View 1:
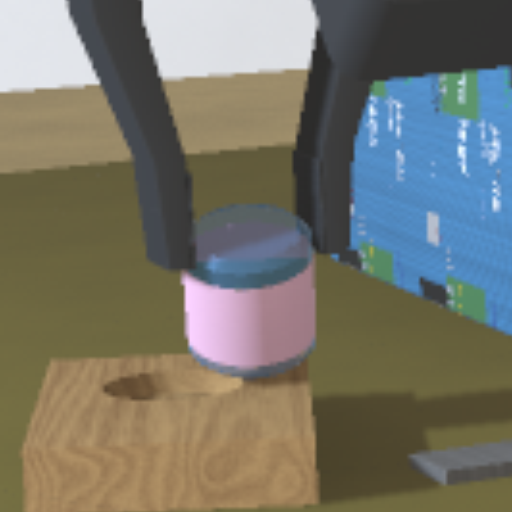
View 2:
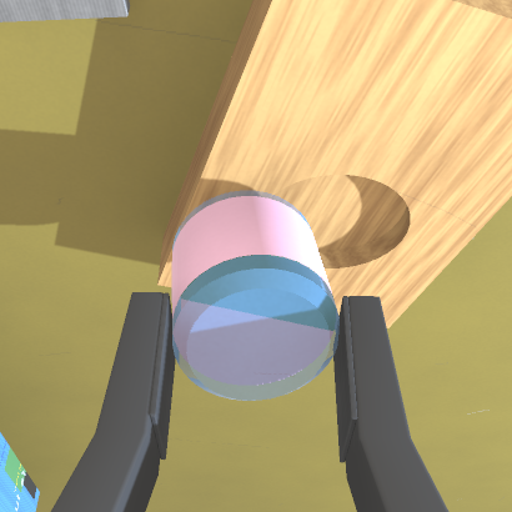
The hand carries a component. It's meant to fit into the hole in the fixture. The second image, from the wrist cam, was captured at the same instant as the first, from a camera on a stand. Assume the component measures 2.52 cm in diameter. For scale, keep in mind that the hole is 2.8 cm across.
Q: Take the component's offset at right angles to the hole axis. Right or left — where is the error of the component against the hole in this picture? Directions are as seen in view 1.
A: Right

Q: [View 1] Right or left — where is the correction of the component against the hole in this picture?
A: Left

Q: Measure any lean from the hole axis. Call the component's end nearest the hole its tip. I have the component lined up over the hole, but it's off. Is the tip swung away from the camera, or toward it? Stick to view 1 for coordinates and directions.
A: Away from the camera.

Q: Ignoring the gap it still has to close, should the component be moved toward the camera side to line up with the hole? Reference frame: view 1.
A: Yes
